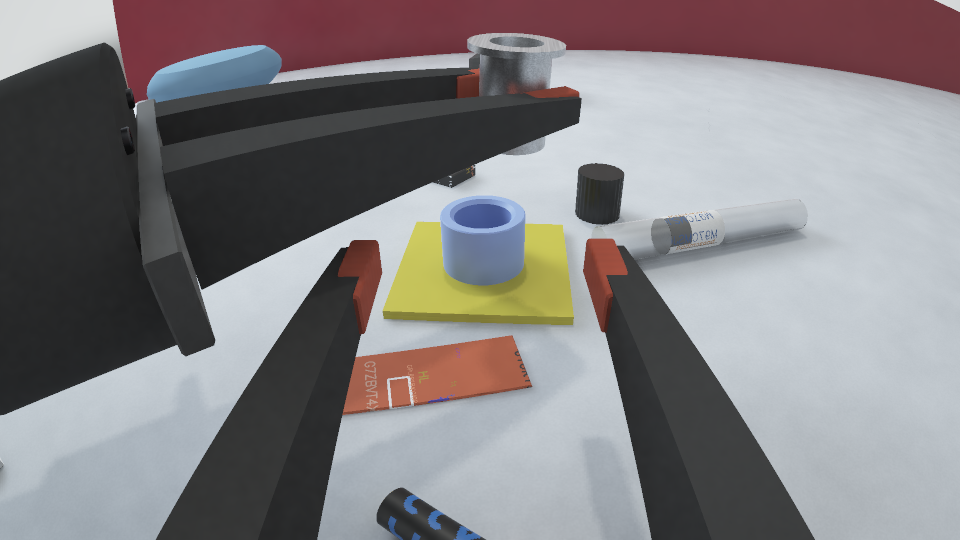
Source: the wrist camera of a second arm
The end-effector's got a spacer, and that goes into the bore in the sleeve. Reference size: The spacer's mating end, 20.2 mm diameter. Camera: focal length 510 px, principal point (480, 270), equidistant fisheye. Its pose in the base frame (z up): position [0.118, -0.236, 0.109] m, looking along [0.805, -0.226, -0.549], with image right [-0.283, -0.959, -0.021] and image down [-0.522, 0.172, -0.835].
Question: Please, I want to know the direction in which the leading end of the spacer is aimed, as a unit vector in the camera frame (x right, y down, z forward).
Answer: [-0.03, 0.80, 0.60]
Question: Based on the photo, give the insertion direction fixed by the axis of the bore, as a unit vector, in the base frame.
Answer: [0.00, 0.00, -1.00]
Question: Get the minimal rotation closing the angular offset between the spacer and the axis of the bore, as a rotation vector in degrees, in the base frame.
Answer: [-2, 4, 0]
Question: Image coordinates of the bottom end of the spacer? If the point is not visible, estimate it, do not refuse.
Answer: (511, 141)
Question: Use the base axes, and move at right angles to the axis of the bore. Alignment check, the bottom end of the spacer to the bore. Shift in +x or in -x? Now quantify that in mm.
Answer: +x, 21.3 mm
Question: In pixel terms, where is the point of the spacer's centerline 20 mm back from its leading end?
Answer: (515, 77)
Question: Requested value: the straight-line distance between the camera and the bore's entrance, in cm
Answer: 18.5 cm
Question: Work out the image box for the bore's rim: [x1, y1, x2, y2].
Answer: [453, 200, 511, 226]
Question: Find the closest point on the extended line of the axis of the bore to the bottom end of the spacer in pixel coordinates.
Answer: (480, 123)
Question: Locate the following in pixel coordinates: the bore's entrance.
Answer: (482, 212)
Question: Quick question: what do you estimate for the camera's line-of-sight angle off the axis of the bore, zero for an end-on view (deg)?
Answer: 63°
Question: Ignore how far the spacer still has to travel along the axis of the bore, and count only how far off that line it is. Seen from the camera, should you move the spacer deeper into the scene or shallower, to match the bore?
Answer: Deeper
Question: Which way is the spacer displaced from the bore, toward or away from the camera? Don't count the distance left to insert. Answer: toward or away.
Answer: toward
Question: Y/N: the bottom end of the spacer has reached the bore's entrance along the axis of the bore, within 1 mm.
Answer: no
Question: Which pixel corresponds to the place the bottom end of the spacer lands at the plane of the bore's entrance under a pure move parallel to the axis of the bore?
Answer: (510, 239)
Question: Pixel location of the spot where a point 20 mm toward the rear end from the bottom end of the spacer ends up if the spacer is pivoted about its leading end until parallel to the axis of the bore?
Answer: (511, 76)
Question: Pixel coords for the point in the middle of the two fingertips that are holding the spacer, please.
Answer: (540, 91)
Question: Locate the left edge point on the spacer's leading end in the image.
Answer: (477, 140)
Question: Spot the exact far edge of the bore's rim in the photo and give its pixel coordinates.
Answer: (483, 200)
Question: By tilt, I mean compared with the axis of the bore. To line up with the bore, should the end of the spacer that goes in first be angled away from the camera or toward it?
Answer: toward
